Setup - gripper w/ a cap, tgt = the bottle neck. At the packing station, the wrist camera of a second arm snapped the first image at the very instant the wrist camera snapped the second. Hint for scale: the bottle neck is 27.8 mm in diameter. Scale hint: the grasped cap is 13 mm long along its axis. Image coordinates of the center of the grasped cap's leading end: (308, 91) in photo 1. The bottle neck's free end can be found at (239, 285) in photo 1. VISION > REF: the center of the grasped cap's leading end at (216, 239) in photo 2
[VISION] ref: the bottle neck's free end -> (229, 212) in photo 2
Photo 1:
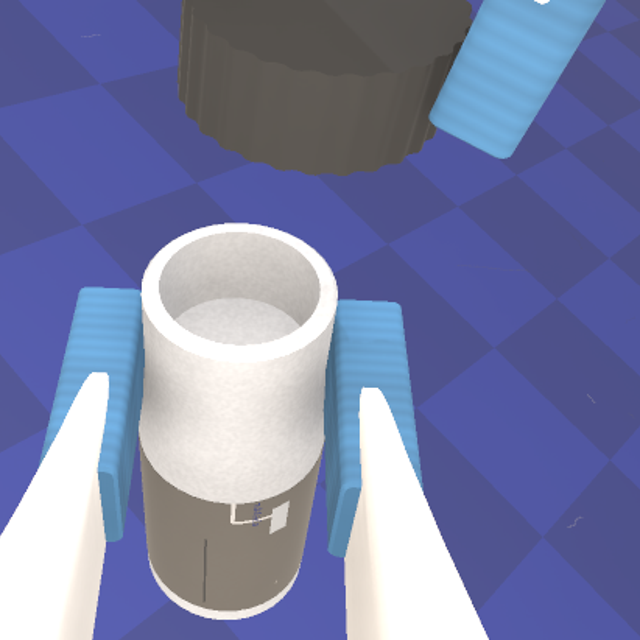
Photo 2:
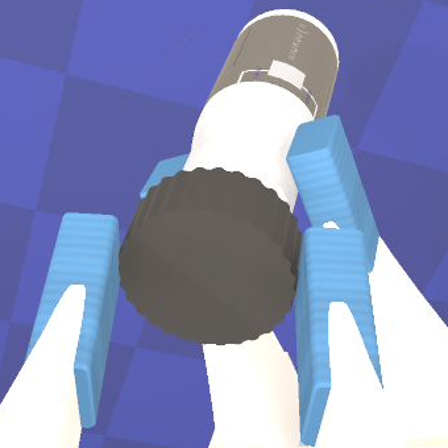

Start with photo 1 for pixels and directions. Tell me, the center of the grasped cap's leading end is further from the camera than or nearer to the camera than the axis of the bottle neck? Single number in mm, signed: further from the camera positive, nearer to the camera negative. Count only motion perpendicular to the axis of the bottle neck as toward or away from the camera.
10.5
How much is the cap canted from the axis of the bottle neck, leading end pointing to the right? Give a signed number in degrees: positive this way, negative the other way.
-3.7
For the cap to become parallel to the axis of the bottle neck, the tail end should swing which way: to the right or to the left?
left
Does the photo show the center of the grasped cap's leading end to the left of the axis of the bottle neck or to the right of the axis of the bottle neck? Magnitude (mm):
right, 7.0 mm
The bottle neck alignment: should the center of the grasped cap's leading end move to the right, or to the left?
left
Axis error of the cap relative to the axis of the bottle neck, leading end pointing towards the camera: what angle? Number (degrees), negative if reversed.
-0.3
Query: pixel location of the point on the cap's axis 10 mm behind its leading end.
(322, 17)
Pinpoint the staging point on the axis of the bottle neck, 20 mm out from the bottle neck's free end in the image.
(245, 169)
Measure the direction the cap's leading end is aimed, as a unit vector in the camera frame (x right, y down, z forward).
[-0.05, 0.62, 0.78]
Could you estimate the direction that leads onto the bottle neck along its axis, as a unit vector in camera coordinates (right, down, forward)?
[0.01, 0.63, 0.78]
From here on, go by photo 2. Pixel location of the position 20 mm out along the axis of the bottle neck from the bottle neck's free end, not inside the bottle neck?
(208, 268)
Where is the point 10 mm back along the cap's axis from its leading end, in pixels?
(207, 272)
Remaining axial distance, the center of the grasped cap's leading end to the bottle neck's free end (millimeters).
24.6 mm
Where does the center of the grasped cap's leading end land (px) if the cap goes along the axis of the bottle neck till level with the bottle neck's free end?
(242, 168)
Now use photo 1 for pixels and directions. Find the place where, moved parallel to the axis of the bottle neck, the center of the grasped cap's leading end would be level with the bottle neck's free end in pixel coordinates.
(292, 239)
